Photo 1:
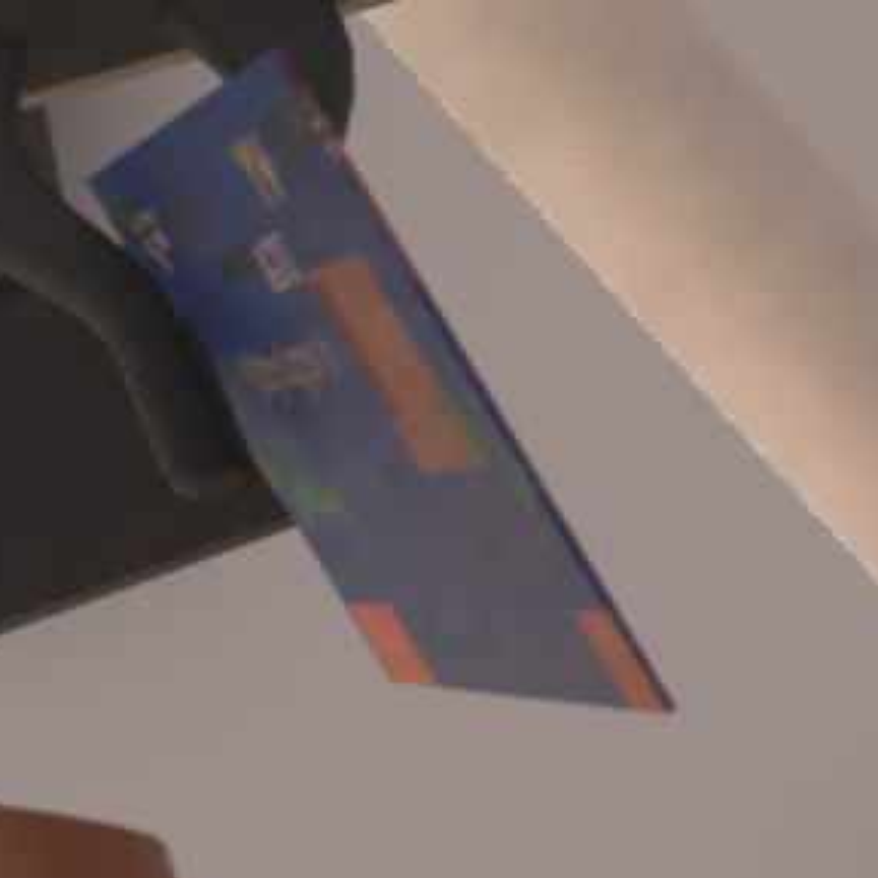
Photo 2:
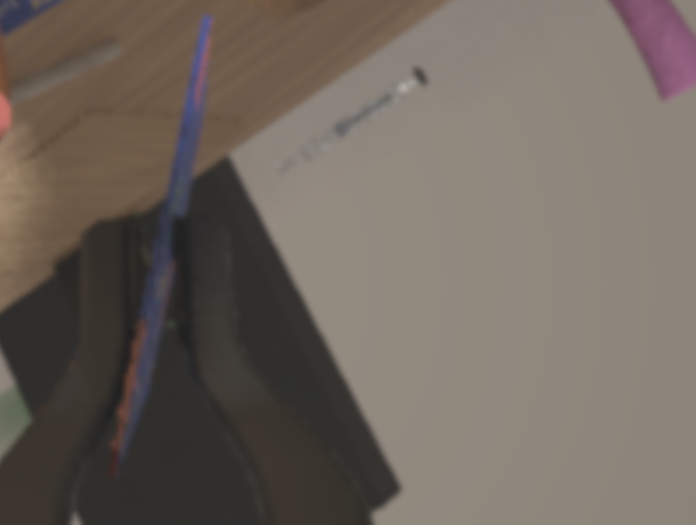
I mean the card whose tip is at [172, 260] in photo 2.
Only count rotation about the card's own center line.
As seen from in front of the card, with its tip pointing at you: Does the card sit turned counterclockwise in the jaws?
Yes
